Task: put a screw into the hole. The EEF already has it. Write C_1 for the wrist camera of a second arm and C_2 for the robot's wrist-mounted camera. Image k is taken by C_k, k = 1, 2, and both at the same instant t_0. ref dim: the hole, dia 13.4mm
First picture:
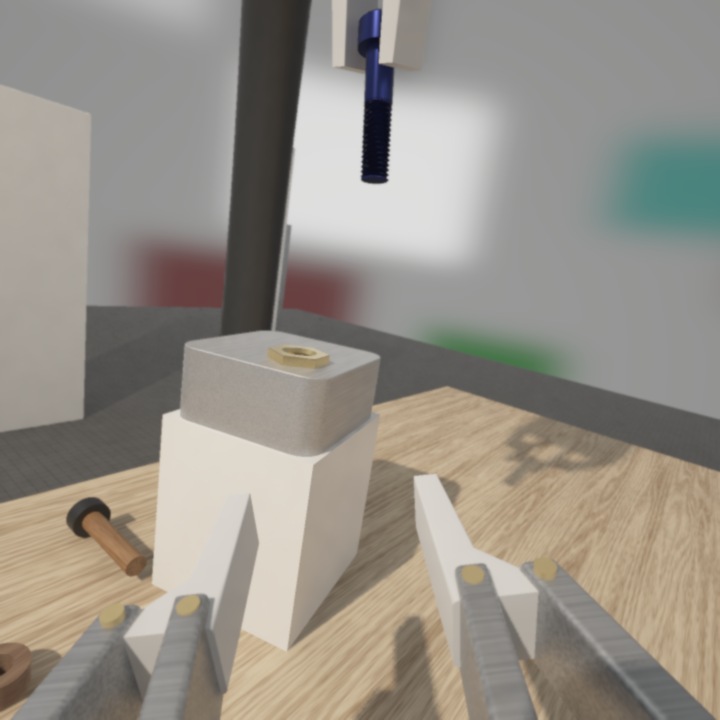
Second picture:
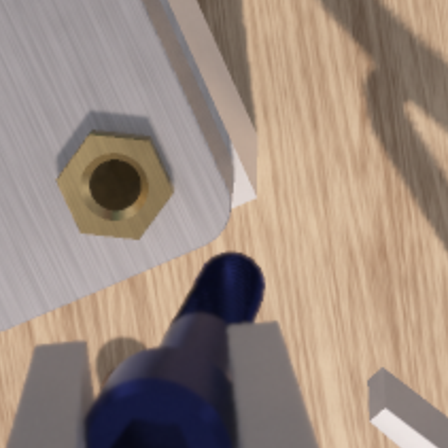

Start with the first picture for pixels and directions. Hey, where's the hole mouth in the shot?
(299, 351)

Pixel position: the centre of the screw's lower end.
(374, 181)

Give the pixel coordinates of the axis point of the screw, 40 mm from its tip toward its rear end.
(379, 75)

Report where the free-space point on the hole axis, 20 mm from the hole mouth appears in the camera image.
(304, 310)

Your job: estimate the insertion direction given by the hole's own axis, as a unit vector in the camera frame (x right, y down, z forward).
[-0.15, 0.97, 0.21]

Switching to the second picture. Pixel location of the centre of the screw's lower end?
(232, 283)

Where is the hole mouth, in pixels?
(114, 187)

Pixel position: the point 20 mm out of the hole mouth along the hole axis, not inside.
(102, 207)

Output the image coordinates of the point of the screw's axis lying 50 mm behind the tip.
(170, 418)

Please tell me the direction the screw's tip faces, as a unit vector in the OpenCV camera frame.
[0.17, -0.12, 0.98]

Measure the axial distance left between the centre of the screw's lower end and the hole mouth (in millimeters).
79.4 mm

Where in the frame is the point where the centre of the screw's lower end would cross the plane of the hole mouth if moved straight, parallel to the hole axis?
(240, 179)

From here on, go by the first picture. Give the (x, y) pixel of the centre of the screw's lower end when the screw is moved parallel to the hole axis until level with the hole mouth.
(346, 368)

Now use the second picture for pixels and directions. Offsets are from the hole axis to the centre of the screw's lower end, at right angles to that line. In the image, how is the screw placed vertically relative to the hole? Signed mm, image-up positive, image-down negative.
+2.2 mm

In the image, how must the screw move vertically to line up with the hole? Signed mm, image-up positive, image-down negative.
-2.2 mm

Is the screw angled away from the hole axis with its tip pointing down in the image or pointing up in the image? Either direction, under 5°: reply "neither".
neither

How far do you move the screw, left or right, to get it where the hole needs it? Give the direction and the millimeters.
31.9 mm left

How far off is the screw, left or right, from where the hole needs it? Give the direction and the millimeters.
31.9 mm right

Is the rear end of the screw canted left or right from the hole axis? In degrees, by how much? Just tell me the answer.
left, 7.4°

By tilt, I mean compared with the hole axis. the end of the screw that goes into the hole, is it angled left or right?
right

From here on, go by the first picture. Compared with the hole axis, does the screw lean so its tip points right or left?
right

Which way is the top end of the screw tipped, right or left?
It's tipped left.

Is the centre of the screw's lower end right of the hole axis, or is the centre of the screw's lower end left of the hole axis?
right
